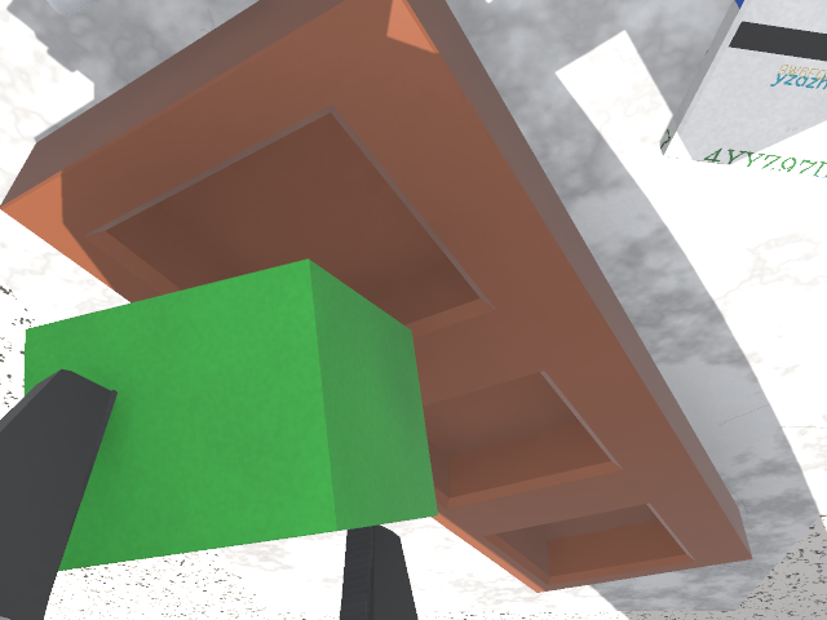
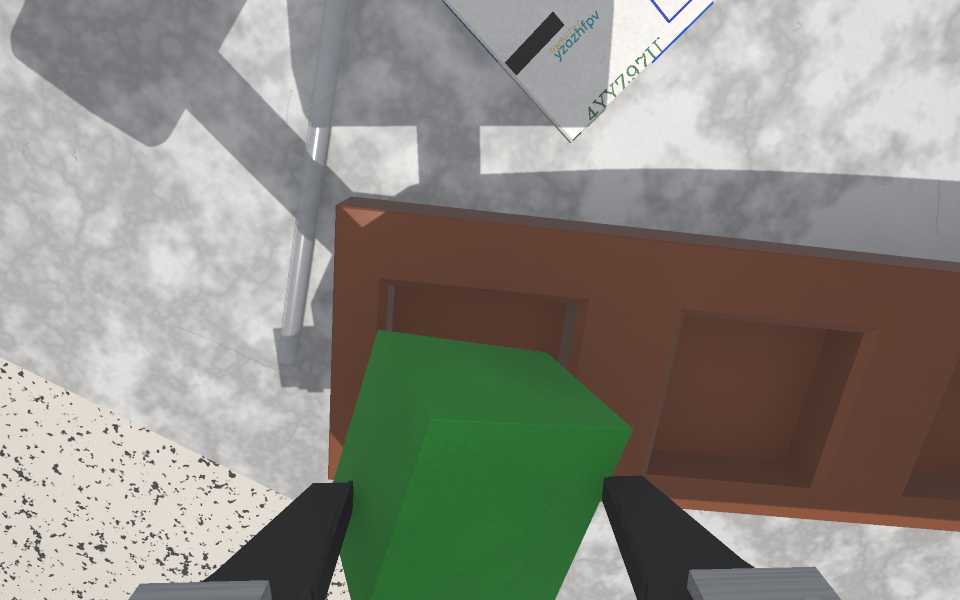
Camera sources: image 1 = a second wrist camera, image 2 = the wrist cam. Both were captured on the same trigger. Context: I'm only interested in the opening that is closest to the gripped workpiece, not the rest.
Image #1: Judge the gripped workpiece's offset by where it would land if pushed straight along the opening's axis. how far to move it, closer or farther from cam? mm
farther, 3 mm

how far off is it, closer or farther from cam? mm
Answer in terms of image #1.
closer, 3 mm

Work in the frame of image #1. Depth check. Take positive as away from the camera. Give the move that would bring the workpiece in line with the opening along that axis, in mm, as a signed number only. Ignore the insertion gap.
+3

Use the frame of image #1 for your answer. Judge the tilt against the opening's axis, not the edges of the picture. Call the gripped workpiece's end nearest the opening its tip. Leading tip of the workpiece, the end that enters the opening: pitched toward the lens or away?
Toward the lens

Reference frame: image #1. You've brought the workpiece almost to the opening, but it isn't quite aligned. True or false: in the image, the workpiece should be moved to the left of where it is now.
False

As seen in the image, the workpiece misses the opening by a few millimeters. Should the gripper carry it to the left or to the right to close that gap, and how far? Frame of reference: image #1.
To the right, 7 mm

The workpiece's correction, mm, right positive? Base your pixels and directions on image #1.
7 mm

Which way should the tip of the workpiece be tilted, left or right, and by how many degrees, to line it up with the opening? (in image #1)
Right, 14.6 degrees

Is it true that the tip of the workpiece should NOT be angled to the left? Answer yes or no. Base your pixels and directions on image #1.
yes

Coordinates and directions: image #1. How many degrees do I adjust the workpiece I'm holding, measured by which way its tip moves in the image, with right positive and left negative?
14.6°
